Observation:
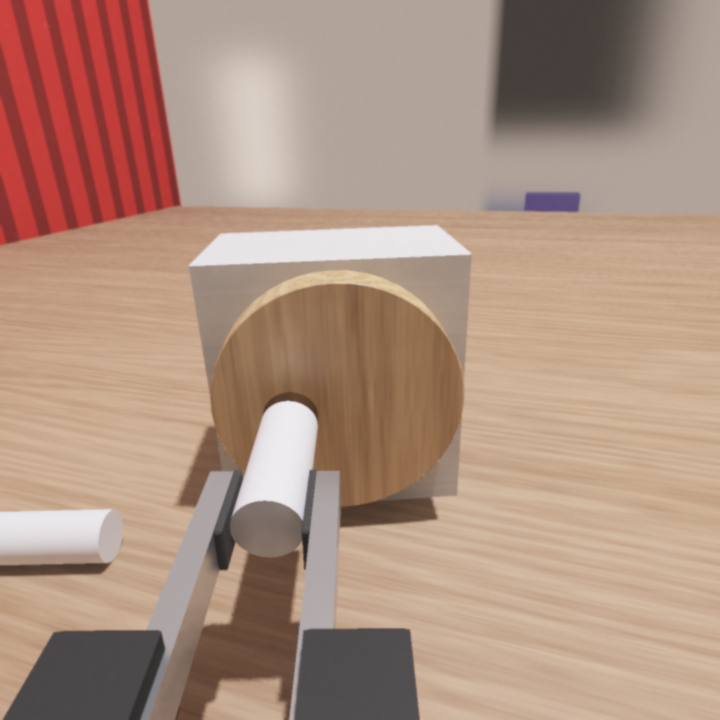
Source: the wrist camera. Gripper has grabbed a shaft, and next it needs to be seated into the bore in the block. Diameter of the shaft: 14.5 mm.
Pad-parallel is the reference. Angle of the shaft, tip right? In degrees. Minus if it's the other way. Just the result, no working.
0
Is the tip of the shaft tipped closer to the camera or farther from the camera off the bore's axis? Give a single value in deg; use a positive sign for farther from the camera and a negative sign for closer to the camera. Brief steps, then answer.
Tip at [289, 425]
30 mm back along its center line: [272, 504]
If it were straight, that would be at [280, 501]
The difference has a component of 3.9 px farther from the camera
At about 3.91 px/mm, that's 3.9 / 3.91 = 1.0 mm
Its tail end leans asin(1.0 / 30) = 2° that way, so its tip points closer to the camera
Final answer: -2
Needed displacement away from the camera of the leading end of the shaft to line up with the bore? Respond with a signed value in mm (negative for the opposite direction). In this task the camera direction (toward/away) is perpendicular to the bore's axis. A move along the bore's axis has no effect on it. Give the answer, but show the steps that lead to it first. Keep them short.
Tip at [289, 425], bore at [290, 416]
Gap along the axis ≈ 8.4 mm
Pushed straight in, it lands at [291, 410]
Its miss has a component of 6.6 px closer to the camera
Scale that way ≈ 3.19 px/mm
Offset = 6.6 / 3.19 = 2.1 mm
Final answer: +2.1
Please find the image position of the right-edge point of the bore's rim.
[318, 419]
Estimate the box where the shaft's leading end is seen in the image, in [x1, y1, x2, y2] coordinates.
[261, 401, 317, 449]
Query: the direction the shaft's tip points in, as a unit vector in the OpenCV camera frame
[-0.01, -0.43, 0.90]
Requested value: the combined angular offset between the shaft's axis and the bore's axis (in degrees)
3
